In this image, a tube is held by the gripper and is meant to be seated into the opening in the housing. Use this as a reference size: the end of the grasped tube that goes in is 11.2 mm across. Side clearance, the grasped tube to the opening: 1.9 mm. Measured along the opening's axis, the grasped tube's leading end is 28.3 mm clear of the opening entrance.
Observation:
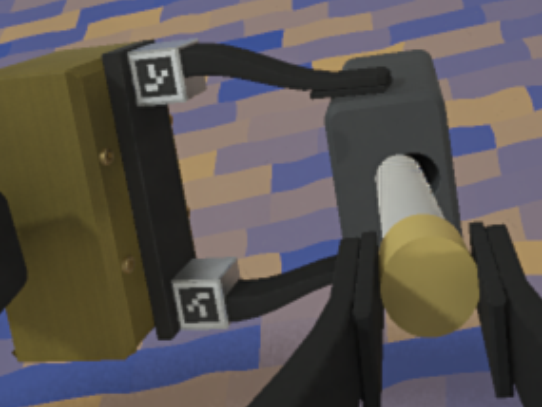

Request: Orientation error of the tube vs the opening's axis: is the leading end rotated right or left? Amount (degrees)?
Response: Left, 3°

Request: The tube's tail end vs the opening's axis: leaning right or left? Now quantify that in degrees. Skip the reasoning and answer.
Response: Right, 3°

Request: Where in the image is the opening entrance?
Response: (413, 178)

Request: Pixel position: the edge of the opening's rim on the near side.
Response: (412, 153)

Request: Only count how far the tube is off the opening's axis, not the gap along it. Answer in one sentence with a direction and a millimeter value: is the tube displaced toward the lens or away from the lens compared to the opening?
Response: It is displaced 11 mm toward the lens.

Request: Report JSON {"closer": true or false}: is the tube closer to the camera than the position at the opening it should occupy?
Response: {"closer": true}

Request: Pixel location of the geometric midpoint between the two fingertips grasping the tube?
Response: (425, 265)

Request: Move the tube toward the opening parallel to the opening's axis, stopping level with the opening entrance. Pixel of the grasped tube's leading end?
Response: (398, 141)

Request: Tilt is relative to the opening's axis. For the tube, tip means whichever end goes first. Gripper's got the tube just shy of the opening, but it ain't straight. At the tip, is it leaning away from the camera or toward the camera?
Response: Away

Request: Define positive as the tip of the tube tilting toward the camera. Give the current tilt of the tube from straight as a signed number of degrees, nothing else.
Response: -9

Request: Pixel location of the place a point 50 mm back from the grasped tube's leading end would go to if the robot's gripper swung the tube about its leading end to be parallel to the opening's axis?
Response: (400, 283)

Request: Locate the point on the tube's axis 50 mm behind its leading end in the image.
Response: (416, 236)

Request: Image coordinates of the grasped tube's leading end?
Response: (399, 177)
